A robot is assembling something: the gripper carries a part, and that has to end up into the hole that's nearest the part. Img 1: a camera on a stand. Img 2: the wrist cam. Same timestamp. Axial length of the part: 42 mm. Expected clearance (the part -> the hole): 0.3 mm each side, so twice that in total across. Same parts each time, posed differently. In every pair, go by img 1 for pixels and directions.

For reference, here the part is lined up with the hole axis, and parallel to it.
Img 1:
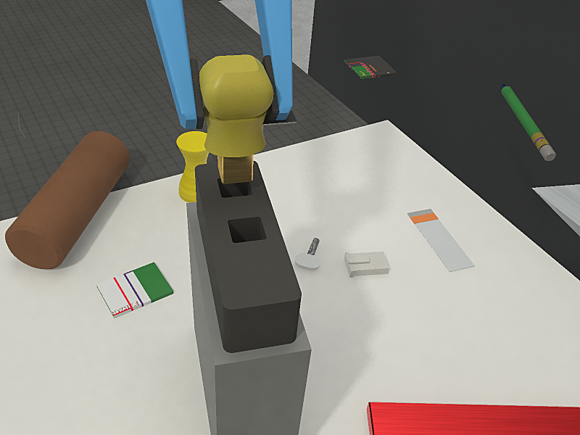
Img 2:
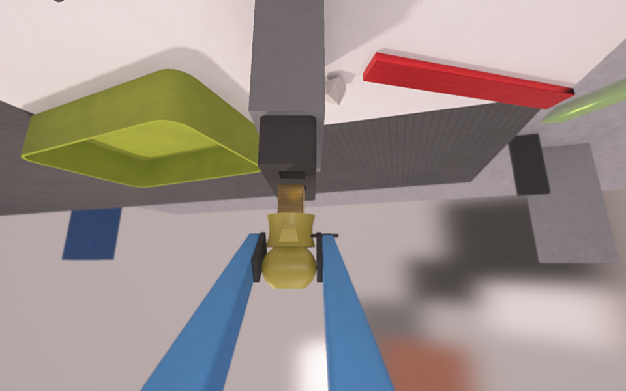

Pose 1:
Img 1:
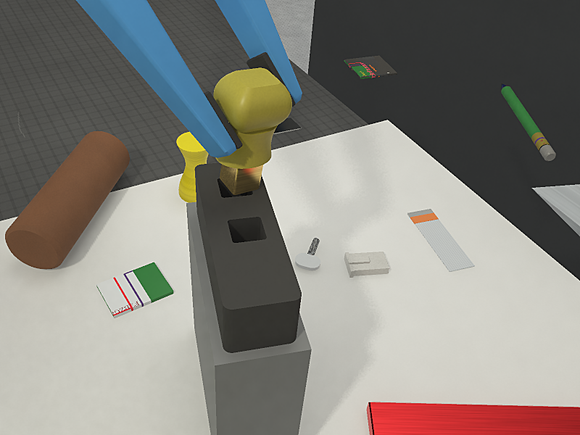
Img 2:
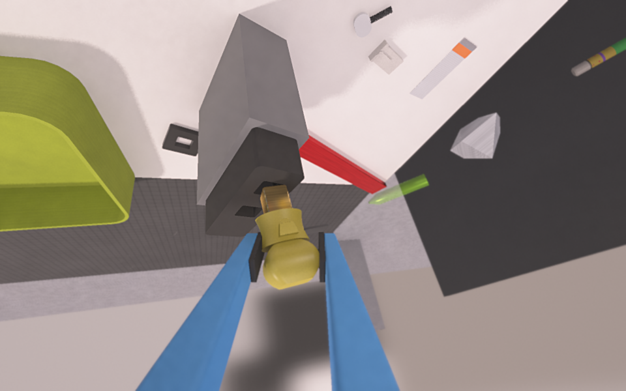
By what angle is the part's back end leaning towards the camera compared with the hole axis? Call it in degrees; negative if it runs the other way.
-0.9
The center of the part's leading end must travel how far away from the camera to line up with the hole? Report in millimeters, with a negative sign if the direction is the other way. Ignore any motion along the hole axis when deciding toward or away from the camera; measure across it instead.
-0.4
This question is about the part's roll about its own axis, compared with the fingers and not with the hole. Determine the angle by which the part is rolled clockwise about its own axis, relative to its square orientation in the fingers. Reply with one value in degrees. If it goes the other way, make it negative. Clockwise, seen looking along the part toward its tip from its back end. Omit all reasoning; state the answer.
16.6
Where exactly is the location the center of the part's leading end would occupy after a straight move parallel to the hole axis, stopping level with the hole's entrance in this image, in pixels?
(239, 185)
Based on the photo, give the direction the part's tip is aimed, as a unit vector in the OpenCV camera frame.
[-0.19, 0.75, 0.63]

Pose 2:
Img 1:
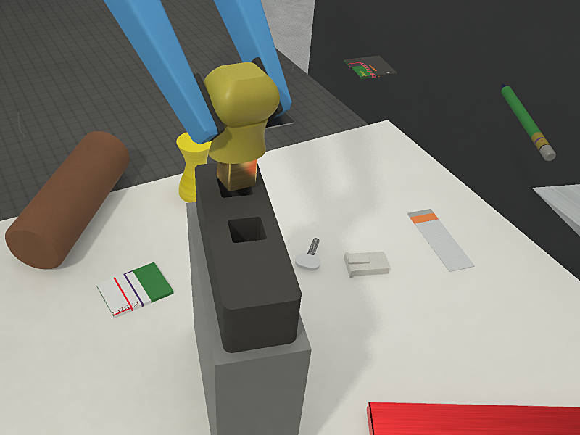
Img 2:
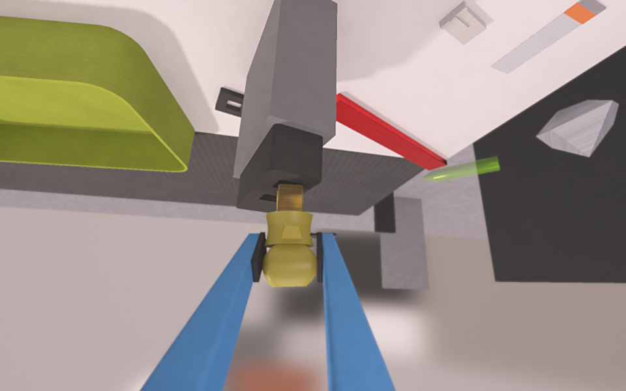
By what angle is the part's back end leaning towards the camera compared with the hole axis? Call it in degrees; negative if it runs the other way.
-2.8
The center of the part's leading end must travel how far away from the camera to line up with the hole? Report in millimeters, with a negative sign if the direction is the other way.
-1.5
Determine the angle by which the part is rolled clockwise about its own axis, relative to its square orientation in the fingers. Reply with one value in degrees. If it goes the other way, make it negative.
10.5
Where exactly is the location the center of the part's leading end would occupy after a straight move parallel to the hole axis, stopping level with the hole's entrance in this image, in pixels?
(235, 183)
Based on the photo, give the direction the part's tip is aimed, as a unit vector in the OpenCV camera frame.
[-0.10, 0.78, 0.62]

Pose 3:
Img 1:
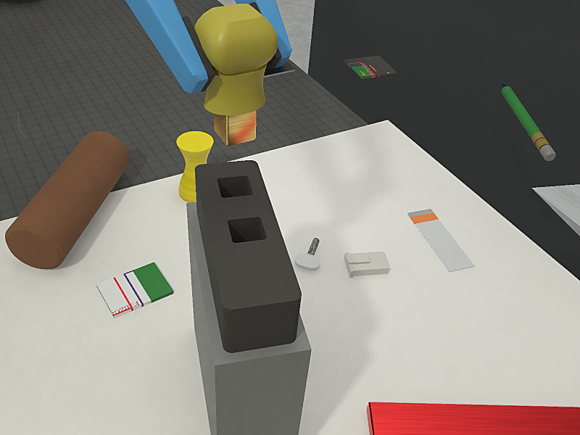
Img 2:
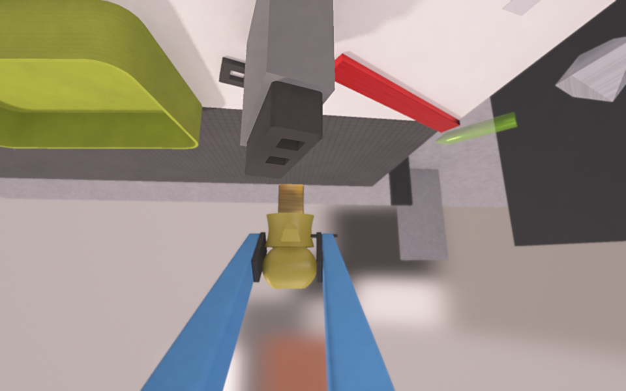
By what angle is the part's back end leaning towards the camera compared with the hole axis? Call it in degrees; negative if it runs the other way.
0.0
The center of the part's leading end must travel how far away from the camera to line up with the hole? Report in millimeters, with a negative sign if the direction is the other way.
-1.7
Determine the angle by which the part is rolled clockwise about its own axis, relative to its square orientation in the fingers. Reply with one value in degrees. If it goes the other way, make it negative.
6.6
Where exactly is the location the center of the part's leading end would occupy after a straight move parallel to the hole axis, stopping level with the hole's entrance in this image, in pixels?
(234, 183)
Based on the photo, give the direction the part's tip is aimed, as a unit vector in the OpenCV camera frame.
[-0.07, 0.75, 0.66]

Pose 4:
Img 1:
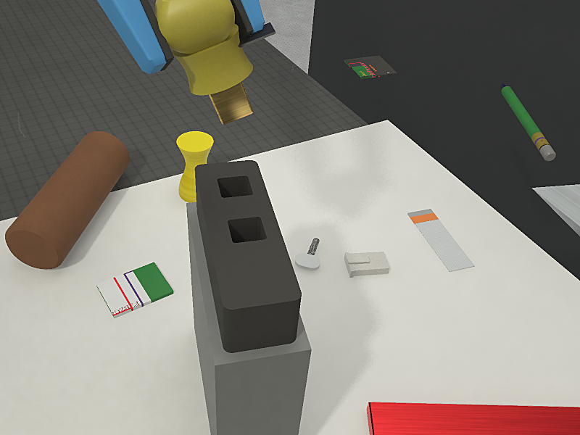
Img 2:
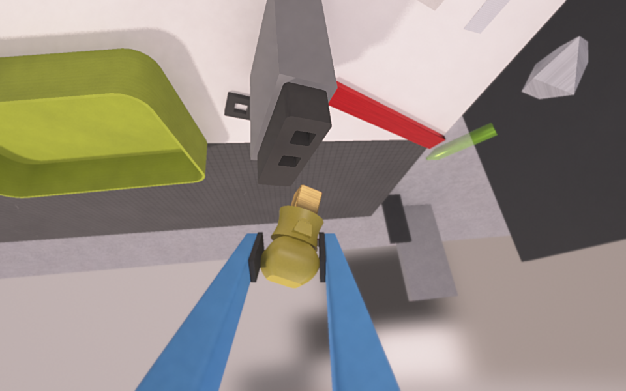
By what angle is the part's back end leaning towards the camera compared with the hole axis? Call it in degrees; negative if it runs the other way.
2.1
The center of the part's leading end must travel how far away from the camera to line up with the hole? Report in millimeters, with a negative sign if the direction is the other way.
0.0
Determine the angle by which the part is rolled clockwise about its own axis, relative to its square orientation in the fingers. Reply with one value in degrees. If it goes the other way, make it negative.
22.2
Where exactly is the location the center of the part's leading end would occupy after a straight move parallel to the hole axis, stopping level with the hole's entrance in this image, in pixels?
(234, 186)
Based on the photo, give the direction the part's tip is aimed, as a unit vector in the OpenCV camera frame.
[0.28, 0.68, 0.68]
